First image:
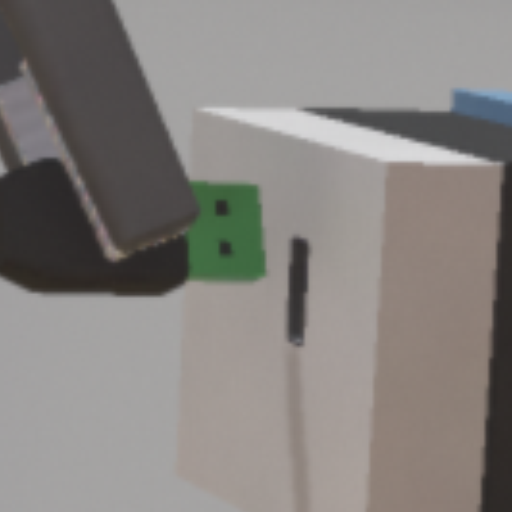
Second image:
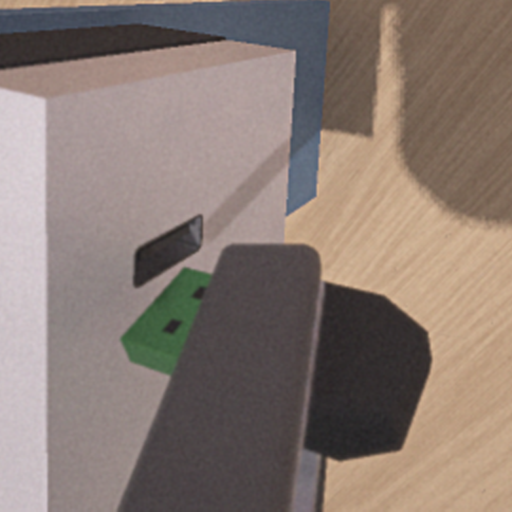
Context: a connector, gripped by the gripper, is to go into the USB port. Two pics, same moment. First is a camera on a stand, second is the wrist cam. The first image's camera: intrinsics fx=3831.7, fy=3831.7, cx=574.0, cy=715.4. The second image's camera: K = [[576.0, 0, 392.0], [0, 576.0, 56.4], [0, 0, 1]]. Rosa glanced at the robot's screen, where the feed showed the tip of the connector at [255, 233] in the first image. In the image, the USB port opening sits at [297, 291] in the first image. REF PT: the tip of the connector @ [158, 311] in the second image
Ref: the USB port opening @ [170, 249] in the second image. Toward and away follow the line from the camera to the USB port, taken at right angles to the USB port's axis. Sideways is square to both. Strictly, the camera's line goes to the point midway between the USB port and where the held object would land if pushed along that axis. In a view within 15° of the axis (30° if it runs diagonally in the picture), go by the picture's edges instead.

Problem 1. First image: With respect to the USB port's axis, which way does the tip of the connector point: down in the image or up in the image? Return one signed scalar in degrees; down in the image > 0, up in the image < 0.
1
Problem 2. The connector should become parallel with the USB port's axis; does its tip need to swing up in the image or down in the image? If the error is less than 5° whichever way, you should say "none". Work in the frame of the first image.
none
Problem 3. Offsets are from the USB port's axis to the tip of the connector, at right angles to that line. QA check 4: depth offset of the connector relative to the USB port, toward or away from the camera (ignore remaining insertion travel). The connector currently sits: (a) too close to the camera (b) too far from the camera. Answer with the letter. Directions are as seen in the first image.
b
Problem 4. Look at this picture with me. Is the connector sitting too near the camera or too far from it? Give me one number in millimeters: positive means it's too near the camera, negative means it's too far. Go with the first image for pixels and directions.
-4 mm
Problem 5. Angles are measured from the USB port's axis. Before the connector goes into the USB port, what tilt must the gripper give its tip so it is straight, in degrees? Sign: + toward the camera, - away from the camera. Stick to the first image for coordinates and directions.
+5°
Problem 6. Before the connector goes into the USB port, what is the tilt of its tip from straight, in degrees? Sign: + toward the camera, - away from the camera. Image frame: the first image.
-5°
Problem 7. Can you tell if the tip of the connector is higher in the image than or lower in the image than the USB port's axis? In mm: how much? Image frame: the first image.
Higher, 7 mm
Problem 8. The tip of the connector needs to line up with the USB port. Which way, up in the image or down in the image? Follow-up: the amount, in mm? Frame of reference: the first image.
Down, 7 mm
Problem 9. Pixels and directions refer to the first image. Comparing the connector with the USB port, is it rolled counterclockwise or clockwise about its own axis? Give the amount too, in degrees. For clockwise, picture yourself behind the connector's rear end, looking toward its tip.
Counterclockwise, 20°
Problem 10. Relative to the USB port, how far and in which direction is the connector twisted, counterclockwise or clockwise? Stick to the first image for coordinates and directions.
It's twisted 20° counterclockwise.
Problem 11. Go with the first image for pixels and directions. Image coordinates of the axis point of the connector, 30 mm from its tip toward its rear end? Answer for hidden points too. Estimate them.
[38, 226]
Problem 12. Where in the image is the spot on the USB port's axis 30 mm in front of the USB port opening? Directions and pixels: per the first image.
[73, 289]
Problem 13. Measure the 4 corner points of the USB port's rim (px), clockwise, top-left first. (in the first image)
[292, 238], [308, 244], [302, 344], [287, 337]
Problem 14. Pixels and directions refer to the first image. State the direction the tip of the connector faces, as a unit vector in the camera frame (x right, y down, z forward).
[0.85, -0.03, 0.53]
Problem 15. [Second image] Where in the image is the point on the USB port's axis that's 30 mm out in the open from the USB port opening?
[359, 310]
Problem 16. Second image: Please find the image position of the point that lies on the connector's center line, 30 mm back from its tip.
[362, 372]
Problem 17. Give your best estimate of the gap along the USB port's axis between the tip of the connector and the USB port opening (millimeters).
4 mm
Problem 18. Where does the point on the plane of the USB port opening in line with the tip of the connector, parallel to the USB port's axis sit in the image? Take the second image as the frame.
[133, 302]
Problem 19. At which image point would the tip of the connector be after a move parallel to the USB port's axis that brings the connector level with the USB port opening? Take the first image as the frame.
[286, 234]
